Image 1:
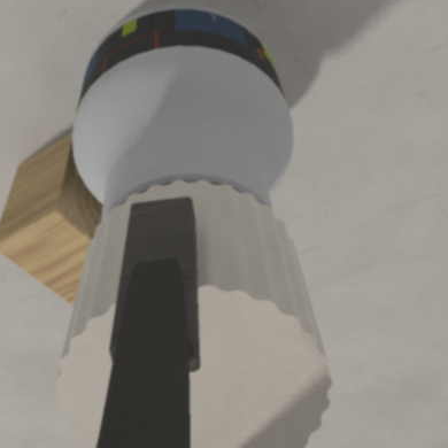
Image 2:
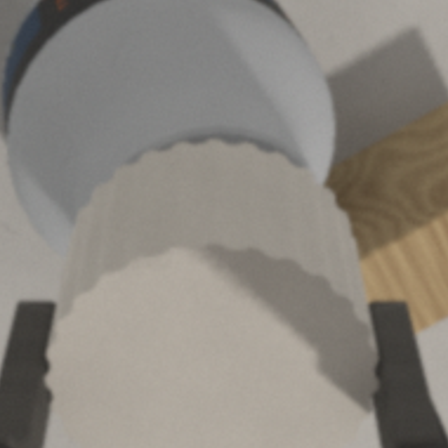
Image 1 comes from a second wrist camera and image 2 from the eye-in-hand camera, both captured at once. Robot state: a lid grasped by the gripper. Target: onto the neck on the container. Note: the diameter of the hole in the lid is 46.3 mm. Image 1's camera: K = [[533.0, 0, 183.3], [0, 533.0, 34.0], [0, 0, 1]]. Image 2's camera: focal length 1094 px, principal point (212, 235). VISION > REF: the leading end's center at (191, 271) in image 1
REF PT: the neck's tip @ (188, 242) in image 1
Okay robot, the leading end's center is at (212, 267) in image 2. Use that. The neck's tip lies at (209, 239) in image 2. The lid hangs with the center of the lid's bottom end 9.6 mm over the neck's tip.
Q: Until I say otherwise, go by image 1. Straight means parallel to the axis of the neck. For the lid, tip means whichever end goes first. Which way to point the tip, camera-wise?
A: Toward the camera.

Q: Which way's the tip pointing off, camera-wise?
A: Away from the camera.

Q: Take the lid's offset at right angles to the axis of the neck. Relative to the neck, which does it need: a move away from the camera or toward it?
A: away

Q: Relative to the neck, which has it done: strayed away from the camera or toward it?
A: toward

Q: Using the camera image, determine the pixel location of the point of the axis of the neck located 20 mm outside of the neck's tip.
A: (192, 316)

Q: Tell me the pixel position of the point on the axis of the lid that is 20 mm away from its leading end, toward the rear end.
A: (192, 343)

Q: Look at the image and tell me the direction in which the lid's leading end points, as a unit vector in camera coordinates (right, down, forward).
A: [0.00, -0.32, 0.95]

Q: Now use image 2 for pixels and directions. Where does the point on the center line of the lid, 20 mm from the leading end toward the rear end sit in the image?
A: (212, 338)

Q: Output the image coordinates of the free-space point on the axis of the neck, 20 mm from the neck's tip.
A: (232, 302)

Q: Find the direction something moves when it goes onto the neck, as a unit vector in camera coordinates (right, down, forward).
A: [-0.20, -0.53, 0.83]

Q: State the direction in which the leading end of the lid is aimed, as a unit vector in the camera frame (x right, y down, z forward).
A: [0.00, -0.55, 0.84]

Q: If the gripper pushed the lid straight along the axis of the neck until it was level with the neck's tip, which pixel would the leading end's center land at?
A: (201, 238)

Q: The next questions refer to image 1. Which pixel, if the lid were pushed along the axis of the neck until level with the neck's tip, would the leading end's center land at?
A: (189, 238)
